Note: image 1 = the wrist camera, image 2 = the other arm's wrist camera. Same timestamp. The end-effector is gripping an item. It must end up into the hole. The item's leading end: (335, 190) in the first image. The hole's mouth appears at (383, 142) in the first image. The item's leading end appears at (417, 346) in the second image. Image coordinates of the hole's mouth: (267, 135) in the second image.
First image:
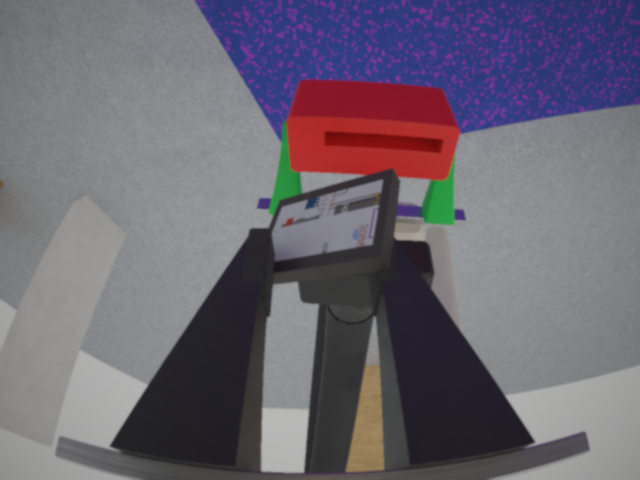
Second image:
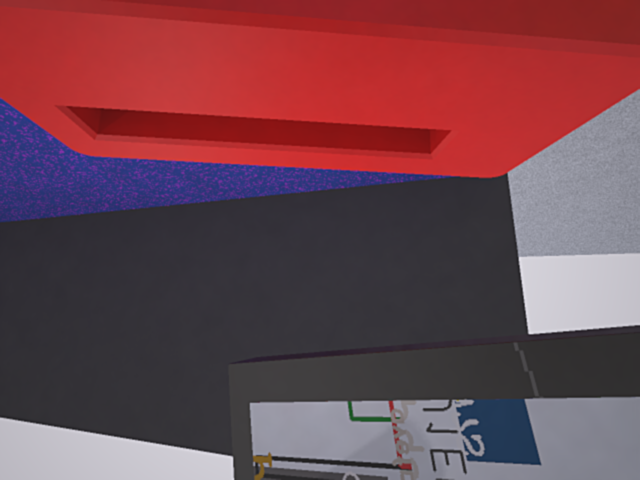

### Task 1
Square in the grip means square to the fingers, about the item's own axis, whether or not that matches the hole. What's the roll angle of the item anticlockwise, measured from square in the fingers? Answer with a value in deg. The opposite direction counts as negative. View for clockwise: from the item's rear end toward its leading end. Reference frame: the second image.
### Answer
31
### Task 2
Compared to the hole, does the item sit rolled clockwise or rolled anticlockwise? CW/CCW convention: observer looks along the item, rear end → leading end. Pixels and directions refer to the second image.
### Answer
anticlockwise
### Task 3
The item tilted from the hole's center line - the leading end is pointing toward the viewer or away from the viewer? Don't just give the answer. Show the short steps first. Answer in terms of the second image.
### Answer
Leading end at (417, 346)
10 mm back along its center line: (435, 442)
If it were straight, that would be at (420, 441)
The difference has a component of 1.6 px toward the viewer
At about 4.46 px/mm, that's 1.6 / 4.46 = 0.4 mm
Its rear end leans asin(0.4 / 10) = 2° that way, so its leading end points away from the viewer
So: away
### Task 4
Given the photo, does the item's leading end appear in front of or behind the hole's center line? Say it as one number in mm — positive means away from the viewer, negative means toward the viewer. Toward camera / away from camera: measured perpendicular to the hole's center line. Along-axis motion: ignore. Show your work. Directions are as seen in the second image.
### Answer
The second image: leading end at (417, 346), hole at (267, 135)
The first image: leading end at (335, 190), hole at (383, 142)
Let g be the gap along the axis, d the offset away from the second image's camera, and s the offset to the right in the second image
s ≈ 19.5 mm
In the second image it looks 21.3 mm out along the axis: 0.87 g + 0.47 d - 0.11 s = 21.3
In the first image it looks 16.6 mm out along the axis: 0.56 g - 0.82 d - 0.04 s = 16.6
Solving: g = 28.0 mm, d = -2.0 mm
So: -2.0
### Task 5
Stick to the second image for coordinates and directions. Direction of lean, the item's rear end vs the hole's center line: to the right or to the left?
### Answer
right
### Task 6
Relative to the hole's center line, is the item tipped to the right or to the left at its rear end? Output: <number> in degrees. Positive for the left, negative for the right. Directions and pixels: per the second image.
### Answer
-8
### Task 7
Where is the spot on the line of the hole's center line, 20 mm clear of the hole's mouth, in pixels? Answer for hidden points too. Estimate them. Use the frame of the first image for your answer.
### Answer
(386, 171)
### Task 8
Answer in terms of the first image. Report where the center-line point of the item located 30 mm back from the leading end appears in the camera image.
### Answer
(317, 254)
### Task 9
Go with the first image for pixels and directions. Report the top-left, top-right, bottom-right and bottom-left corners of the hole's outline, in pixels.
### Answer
(324, 132), (443, 140), (439, 154), (324, 146)
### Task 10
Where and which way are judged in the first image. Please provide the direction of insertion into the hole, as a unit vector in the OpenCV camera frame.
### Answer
[0.09, -0.76, 0.64]
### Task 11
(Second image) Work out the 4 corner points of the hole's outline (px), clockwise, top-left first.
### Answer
(62, 108), (453, 132), (431, 157), (96, 138)
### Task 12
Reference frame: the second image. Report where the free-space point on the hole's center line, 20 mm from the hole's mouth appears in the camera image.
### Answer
(258, 275)
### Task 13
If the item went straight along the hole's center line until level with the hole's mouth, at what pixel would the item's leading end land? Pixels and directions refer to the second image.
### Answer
(409, 127)
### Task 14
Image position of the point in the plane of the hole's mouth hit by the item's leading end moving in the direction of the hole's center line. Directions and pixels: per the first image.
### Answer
(339, 148)
